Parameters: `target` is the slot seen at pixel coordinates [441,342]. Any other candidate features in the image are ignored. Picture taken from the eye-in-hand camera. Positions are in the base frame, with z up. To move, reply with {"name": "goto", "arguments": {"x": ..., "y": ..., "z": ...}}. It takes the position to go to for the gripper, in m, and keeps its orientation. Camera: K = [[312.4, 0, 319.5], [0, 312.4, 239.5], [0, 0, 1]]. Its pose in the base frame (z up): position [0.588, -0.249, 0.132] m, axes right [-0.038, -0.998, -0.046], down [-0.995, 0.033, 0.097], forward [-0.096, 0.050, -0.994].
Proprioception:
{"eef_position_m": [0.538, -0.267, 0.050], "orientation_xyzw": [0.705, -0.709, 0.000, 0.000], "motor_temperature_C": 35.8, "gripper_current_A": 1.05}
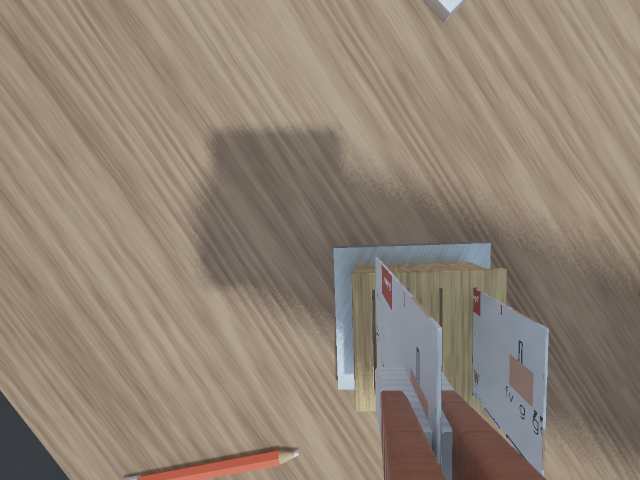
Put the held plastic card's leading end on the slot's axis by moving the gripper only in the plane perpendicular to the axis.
{"name": "goto", "arguments": {"x": 0.520, "y": -0.299, "z": 0.050}}
